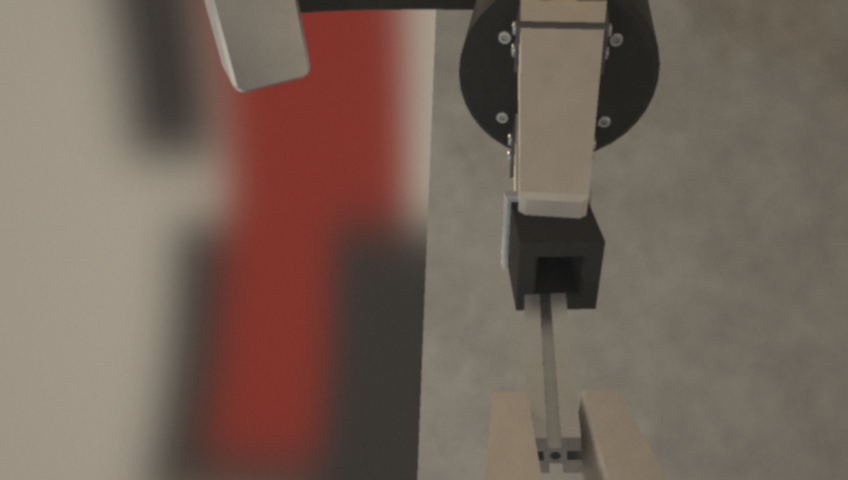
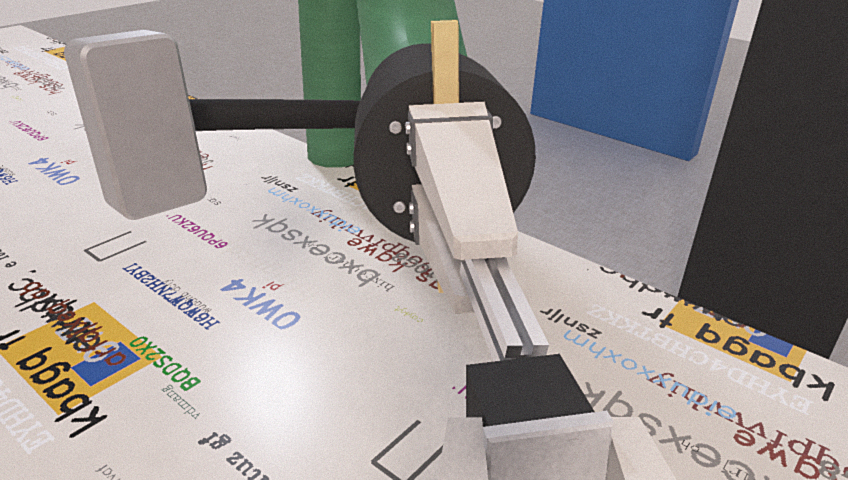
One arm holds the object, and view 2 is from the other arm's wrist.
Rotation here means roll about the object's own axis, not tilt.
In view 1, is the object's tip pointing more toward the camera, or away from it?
away
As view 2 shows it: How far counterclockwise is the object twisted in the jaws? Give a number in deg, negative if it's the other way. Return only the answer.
-7
